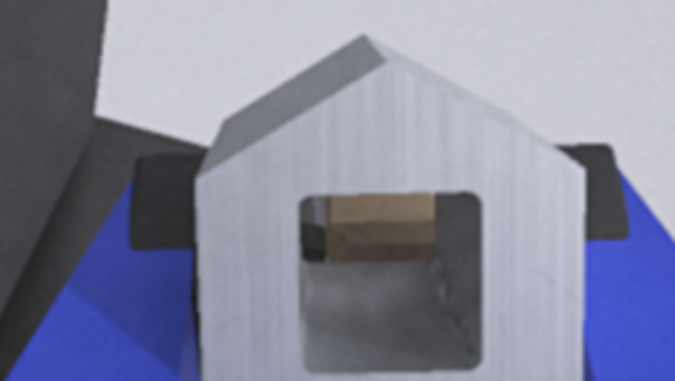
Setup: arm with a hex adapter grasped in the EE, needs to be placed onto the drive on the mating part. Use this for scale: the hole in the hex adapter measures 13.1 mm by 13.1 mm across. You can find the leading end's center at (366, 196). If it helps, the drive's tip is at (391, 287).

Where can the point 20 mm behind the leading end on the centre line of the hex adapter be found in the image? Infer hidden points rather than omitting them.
(376, 232)
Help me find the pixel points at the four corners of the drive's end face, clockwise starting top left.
(337, 235), (443, 233), (444, 338), (339, 339)
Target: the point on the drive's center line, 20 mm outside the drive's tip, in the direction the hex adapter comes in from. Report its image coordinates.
(399, 325)
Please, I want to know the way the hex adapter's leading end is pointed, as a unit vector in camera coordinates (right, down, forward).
[0.04, -0.20, 0.98]
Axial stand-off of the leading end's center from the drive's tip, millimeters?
Can't tell exactly when looking along the axis: about 0 to 5 mm. A look from the side would settle it.
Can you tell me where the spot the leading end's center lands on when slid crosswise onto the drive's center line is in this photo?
(391, 290)
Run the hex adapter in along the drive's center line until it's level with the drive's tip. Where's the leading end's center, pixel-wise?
(365, 194)
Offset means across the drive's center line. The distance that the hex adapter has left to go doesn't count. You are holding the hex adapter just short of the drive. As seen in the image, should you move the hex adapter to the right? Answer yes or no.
Yes
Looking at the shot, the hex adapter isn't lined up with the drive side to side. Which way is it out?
Left
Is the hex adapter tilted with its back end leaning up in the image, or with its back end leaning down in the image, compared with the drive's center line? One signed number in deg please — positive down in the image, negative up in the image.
+3
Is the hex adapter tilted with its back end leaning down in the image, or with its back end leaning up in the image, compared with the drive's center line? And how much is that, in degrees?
Down, 3 degrees
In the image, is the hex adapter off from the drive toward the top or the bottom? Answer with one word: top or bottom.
top
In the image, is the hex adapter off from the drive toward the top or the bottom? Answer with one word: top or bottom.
top
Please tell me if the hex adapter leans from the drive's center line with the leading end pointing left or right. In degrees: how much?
Left, 1 degree
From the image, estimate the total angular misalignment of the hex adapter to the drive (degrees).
3 degrees
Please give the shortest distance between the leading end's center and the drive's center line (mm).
10 mm
